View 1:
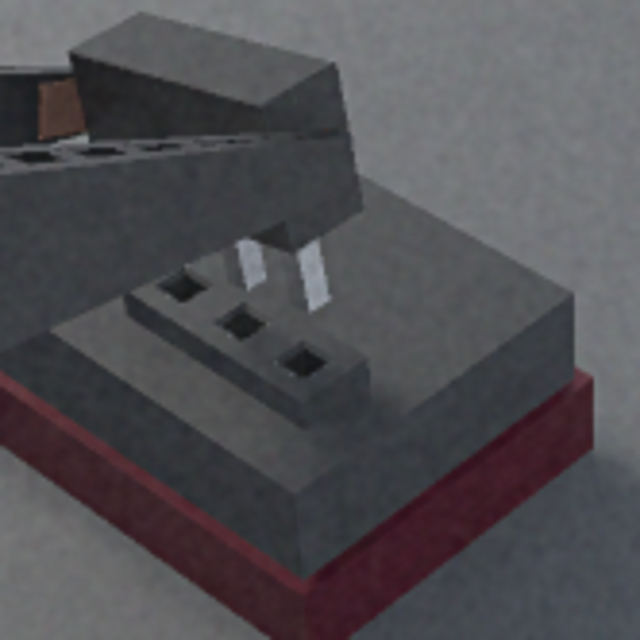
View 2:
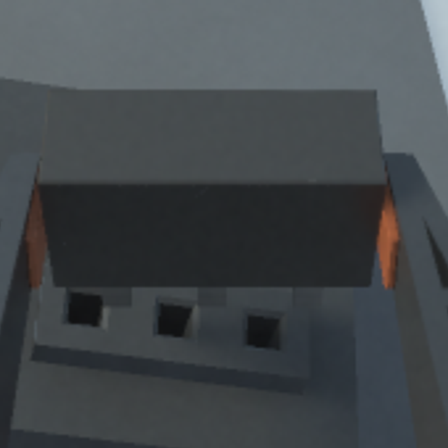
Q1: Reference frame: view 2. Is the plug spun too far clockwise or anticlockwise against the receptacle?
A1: anticlockwise
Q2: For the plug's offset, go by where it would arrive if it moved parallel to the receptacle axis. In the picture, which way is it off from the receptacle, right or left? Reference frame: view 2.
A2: right
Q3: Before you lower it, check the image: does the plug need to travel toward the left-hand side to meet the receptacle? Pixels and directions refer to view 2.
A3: Yes
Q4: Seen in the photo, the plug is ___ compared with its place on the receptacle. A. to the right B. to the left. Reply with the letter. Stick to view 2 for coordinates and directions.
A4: A
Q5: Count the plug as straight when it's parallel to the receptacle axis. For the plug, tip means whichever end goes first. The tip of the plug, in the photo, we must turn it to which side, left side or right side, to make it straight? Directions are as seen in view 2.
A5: left
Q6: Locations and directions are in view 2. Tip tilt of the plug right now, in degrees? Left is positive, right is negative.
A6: -11°
